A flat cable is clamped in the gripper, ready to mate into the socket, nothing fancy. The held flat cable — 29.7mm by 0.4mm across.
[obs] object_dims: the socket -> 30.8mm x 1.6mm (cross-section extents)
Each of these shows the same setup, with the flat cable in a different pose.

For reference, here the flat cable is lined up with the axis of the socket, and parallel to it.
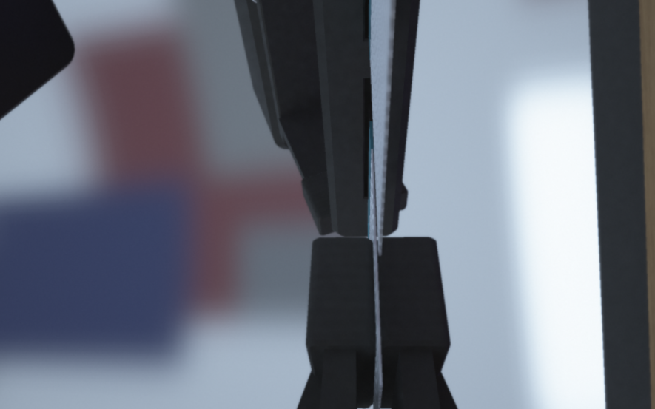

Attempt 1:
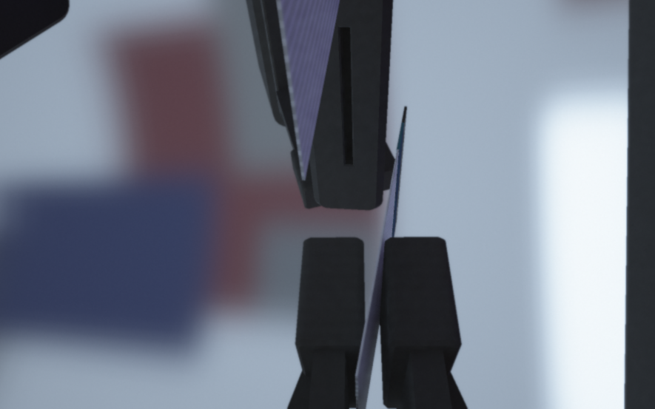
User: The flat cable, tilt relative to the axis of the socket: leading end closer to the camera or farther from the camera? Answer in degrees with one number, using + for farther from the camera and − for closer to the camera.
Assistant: 1
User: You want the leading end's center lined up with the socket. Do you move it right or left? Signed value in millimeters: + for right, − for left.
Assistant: -10.3
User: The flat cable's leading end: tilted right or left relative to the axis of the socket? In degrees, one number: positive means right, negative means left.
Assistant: 6
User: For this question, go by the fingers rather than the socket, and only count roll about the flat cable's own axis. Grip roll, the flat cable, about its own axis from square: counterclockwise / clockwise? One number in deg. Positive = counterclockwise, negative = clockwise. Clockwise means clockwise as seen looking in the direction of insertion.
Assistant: 0
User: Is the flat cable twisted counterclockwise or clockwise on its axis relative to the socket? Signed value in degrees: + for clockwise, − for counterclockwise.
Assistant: 0
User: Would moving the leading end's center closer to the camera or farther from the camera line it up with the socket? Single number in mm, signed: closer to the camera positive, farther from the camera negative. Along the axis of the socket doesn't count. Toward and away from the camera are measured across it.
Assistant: 8.3

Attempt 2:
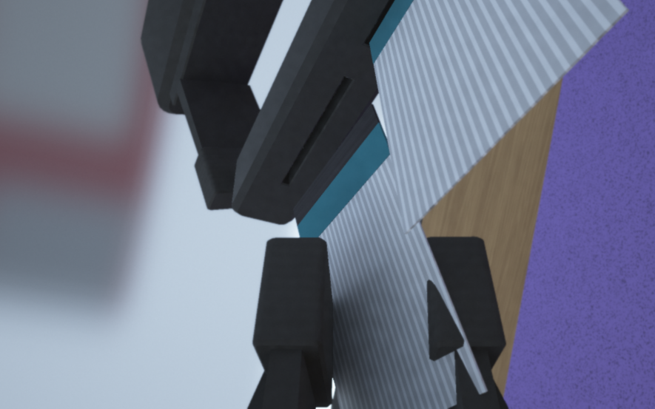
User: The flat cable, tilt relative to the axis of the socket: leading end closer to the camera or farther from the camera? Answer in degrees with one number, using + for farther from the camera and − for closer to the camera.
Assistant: -7
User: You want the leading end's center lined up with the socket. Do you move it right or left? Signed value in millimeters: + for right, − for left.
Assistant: -2.5
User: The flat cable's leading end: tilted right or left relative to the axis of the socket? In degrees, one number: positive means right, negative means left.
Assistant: -11
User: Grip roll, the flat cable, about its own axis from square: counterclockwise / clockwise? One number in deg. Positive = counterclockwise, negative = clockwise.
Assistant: -32
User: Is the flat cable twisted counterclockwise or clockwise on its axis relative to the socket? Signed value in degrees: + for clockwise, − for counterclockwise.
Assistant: 2
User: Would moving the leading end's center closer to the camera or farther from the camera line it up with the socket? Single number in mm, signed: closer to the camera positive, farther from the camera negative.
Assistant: -4.8

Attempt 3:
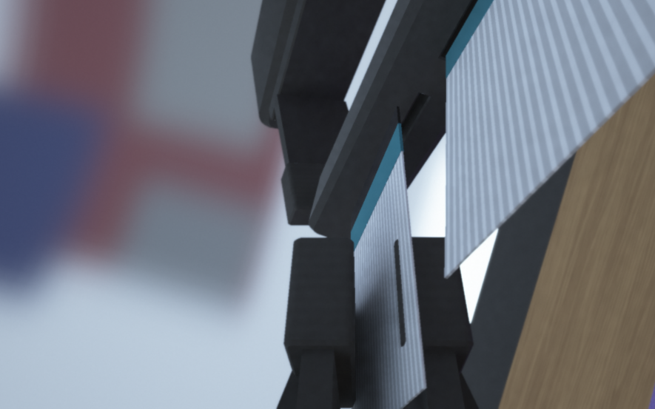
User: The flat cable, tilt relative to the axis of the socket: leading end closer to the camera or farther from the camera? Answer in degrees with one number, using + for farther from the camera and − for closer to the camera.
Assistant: -2
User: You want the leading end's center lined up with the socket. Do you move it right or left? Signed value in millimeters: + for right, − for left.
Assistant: 2.7
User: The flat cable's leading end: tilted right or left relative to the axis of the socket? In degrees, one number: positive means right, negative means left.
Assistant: -8
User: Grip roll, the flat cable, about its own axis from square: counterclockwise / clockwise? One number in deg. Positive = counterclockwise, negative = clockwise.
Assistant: -15
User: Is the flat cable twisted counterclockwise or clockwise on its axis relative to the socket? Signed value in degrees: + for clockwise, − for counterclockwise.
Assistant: -5
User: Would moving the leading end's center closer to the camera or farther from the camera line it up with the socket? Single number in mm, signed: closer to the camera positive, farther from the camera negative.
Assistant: -0.2

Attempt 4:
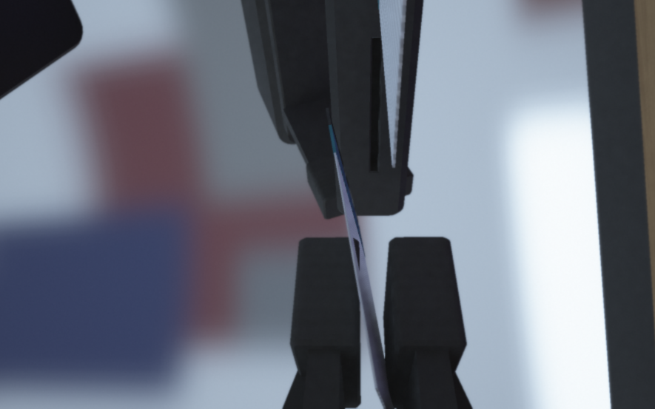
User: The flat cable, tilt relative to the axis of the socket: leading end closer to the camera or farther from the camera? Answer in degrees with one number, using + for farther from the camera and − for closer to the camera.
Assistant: -3
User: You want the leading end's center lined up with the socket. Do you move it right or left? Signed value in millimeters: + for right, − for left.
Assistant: 6.1
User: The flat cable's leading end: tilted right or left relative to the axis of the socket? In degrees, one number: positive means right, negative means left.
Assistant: -8
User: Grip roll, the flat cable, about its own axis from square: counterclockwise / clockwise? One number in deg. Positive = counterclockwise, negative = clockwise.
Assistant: 8
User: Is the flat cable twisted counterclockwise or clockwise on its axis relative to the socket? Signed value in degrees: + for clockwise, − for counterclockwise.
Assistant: -9
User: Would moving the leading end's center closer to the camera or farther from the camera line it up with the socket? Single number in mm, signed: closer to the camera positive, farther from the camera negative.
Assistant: 4.6

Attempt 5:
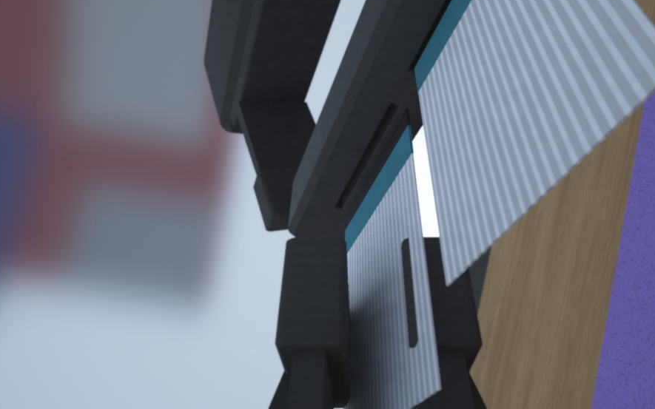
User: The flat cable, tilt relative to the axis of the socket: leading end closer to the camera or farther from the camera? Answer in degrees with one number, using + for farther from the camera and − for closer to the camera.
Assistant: 0
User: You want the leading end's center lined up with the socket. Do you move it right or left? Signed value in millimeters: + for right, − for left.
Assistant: -1.7
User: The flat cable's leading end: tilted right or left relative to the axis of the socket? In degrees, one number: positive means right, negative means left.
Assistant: 0
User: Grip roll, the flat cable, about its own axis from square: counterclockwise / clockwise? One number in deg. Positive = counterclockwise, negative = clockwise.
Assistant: -21
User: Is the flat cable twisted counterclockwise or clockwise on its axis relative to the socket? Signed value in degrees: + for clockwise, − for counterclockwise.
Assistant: 0
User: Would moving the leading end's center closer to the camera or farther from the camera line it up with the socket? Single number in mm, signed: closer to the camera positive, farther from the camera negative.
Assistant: -4.4

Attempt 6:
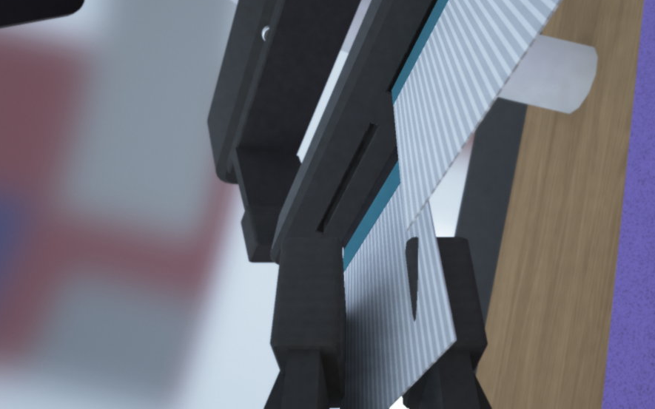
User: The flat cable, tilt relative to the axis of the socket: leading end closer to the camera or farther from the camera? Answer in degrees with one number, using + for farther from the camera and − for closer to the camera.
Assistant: -1
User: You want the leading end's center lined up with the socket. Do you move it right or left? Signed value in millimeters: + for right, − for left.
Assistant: -6.1
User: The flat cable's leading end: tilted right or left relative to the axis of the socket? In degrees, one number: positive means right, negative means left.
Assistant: -1
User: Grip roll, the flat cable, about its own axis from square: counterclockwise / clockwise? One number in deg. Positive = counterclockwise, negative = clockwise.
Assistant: -25
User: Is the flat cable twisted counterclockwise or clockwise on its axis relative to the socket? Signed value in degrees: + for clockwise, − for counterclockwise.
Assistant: 1
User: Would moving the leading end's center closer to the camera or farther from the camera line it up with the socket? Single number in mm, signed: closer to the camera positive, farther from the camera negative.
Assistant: -6.6

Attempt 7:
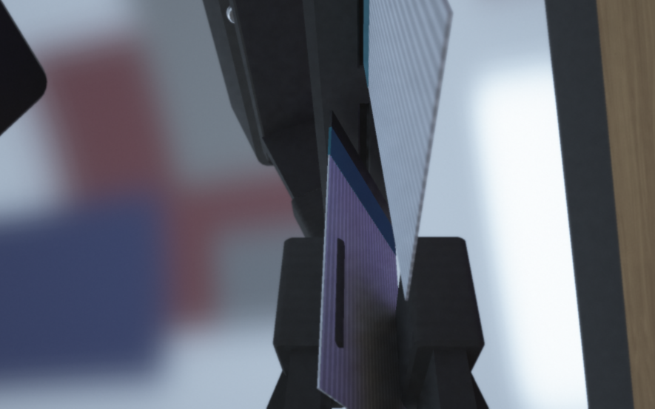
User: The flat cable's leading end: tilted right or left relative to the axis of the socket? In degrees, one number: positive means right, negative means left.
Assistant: 5
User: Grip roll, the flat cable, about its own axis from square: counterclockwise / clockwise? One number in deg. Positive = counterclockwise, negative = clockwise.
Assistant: 22
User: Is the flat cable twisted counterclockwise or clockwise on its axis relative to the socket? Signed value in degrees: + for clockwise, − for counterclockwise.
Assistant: -22
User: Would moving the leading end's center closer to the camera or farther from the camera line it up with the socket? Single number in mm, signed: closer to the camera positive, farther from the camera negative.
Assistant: -2.0
